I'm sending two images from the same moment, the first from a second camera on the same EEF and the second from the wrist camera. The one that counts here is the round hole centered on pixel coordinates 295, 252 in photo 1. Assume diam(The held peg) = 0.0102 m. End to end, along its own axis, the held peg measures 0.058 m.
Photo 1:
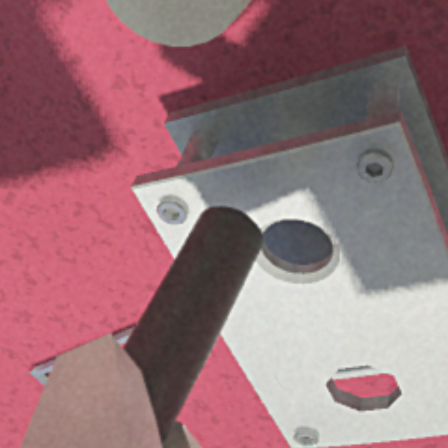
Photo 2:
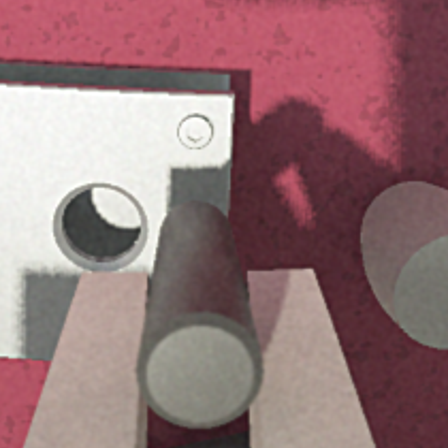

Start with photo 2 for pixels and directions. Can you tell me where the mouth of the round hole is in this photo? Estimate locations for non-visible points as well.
(100, 228)
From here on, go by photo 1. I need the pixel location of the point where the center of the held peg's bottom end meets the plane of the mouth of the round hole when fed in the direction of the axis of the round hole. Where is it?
(245, 189)
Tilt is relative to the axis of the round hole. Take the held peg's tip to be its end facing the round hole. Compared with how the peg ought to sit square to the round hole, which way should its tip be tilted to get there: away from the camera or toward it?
Away from the camera
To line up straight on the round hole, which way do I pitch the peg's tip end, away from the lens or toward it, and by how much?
Away from the lens, 4°
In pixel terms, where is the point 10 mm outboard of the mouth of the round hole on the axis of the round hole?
(283, 296)
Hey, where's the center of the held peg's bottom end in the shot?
(232, 228)
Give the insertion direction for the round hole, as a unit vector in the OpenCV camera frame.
[0.34, -0.50, 0.80]
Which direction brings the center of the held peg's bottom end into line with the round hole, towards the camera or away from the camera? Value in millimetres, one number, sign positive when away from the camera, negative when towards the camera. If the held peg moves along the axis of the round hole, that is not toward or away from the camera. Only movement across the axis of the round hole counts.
10
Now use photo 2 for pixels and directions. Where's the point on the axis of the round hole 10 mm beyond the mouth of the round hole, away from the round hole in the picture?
(93, 250)
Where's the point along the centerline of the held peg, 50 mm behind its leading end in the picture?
(199, 343)
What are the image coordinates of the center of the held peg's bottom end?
(195, 235)
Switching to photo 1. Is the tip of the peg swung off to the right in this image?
Yes.
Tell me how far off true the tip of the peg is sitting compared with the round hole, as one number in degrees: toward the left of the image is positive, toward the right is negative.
-6°
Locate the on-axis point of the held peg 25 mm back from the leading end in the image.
(161, 360)
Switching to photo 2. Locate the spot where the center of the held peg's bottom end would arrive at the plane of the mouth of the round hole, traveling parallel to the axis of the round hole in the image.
(195, 215)
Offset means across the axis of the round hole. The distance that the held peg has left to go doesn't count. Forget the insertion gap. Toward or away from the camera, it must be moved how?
Away from the camera
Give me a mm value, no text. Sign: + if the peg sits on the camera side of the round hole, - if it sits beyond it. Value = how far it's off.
4
